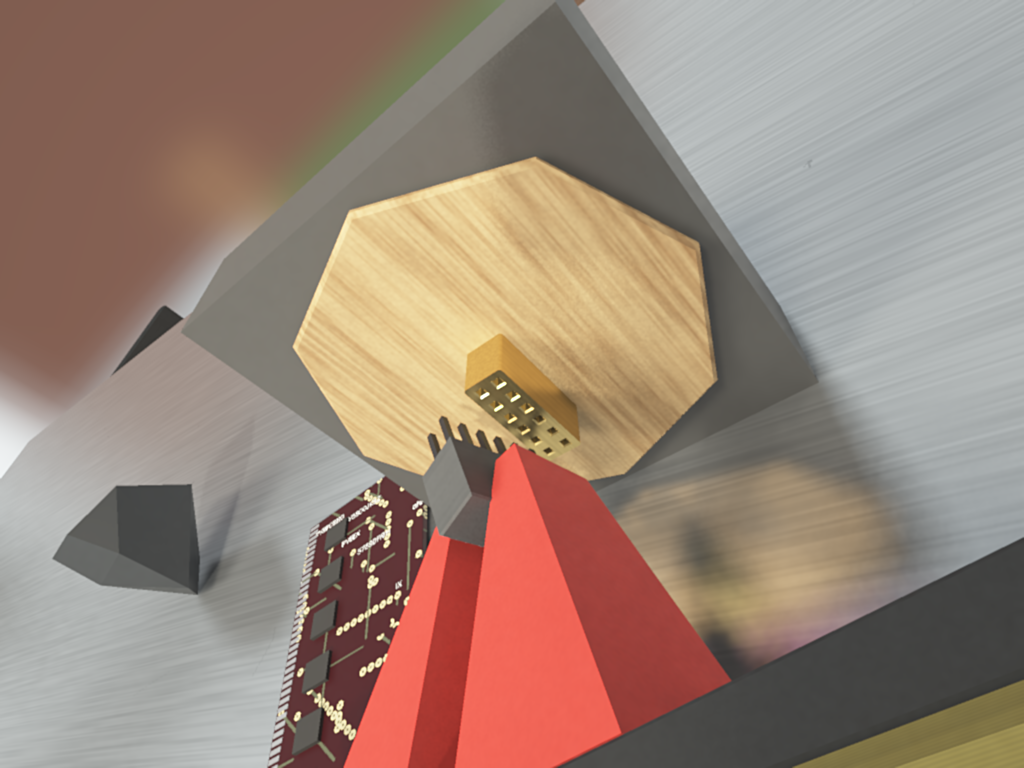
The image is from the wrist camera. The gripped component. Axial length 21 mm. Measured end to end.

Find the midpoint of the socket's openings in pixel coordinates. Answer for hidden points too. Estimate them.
(524, 418)

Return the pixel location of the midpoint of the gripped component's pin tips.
(482, 443)

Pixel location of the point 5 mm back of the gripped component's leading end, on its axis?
(490, 463)

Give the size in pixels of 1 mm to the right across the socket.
6.1

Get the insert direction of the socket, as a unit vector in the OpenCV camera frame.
[0.00, -0.67, 0.75]

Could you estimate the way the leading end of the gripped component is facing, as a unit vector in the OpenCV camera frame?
[-0.29, -0.53, 0.79]

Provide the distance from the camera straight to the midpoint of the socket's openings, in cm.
11.3 cm

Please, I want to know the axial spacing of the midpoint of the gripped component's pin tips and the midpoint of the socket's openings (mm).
3 mm

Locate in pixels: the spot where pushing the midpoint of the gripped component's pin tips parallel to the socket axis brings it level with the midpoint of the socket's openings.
(483, 429)

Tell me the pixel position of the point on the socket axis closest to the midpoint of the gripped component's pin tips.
(524, 433)

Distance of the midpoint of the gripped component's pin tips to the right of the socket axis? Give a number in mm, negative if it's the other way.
-7

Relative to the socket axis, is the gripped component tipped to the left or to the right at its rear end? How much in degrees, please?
right, 17°

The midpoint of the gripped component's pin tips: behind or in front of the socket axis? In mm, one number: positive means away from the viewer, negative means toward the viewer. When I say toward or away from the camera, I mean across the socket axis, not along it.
3

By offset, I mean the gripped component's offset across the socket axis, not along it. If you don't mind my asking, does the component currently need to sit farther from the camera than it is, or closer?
closer

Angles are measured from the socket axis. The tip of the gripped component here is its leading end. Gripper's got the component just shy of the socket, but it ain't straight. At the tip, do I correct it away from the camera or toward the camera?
Toward

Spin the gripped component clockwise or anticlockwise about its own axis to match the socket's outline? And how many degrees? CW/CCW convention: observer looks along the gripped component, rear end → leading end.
clockwise, 15°
